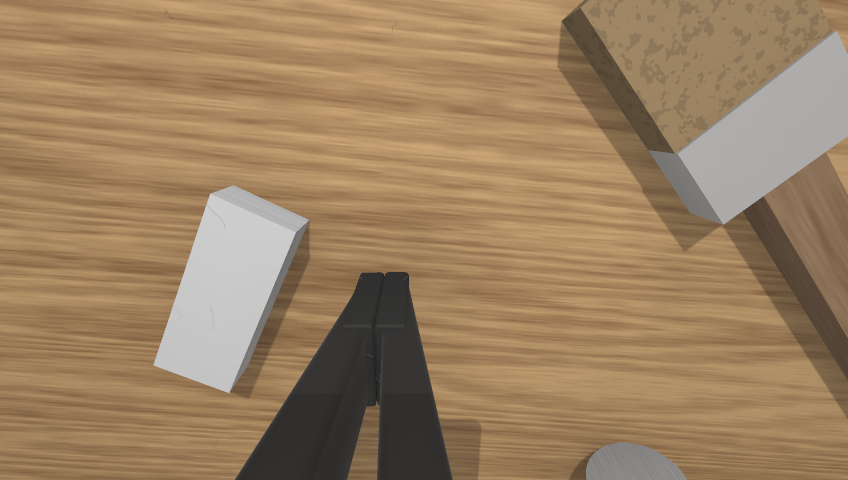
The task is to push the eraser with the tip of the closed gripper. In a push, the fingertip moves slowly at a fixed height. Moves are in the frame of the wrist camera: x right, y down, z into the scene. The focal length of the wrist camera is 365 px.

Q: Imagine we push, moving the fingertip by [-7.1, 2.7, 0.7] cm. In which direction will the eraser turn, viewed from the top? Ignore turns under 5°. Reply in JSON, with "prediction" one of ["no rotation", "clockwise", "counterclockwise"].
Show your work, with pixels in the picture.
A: The push goes from [385, 305] to [180, 379].
In the picture, it goes mostly left.
The center of mass is at [231, 292].
The push's line passes below the center of mass.
Pushing left, below the center of mass, turns it clockwise.
Answer: {"prediction": "clockwise"}

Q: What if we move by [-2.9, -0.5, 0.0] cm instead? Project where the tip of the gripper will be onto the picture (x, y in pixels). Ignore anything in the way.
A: [294, 289]
